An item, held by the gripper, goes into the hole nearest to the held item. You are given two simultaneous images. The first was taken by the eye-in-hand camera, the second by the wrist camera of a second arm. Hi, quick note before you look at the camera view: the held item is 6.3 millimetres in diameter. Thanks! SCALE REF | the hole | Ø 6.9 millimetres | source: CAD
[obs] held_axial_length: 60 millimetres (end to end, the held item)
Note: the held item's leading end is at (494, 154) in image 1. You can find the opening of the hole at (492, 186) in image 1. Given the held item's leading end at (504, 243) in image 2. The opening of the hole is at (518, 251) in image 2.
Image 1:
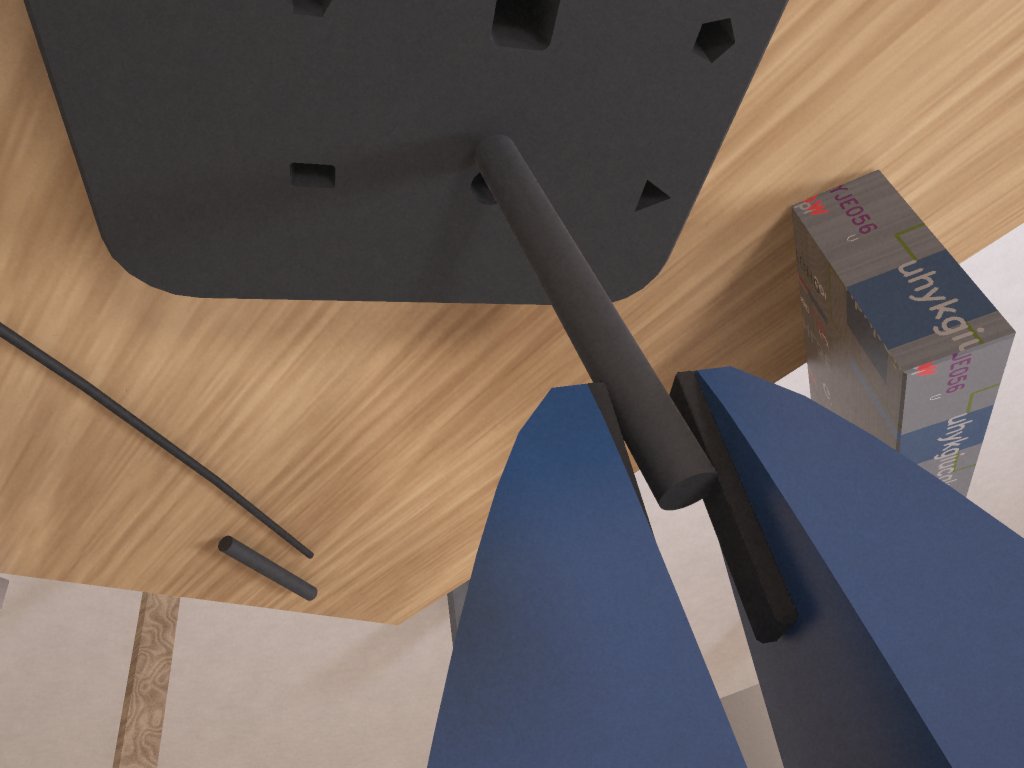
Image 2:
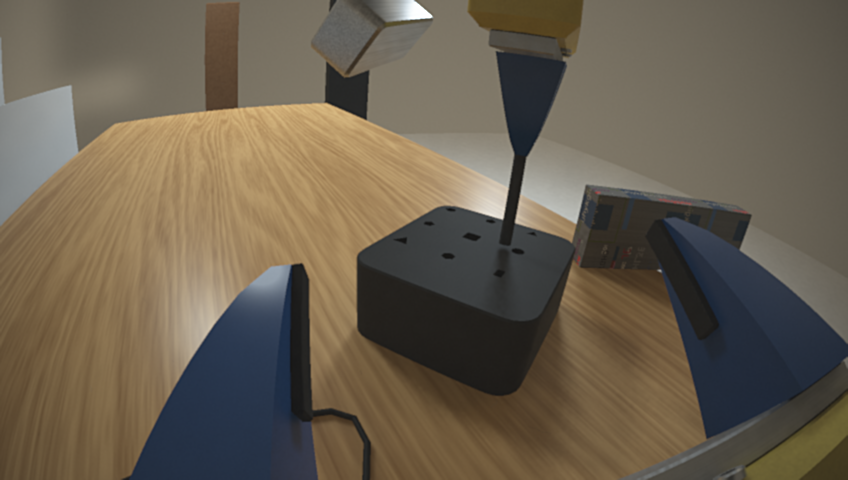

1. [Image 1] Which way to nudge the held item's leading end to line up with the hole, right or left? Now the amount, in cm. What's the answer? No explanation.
Left, 0.16 cm

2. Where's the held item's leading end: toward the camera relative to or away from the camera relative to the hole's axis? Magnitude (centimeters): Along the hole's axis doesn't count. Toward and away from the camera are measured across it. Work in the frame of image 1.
Toward, 0.72 cm

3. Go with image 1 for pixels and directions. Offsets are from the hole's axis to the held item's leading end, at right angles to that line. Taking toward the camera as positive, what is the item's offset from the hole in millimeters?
7.2 mm

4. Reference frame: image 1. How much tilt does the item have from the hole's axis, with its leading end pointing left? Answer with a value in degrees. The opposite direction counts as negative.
9
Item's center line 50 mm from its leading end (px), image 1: (642, 410)
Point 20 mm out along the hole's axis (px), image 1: (513, 271)
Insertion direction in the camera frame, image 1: [-0.16, -0.77, 0.62]
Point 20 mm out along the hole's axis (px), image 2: (525, 214)
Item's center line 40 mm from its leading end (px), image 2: (518, 165)
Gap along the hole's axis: 0.24 cm
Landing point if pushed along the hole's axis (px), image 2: (504, 247)
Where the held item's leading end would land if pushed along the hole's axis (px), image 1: (492, 145)
